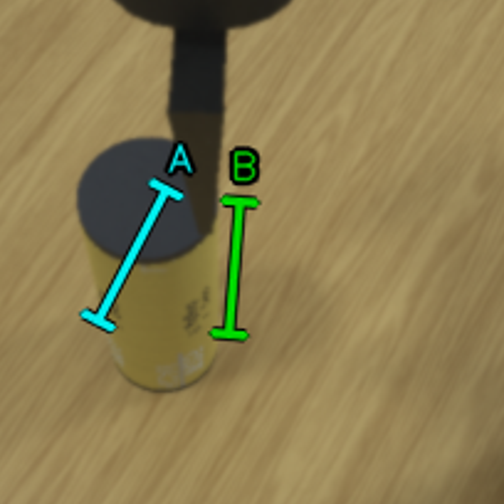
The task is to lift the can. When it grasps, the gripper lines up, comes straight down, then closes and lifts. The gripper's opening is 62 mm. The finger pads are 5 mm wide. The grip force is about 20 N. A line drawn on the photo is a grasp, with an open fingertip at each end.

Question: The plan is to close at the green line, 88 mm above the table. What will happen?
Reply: The fingers miss it, and close on air.
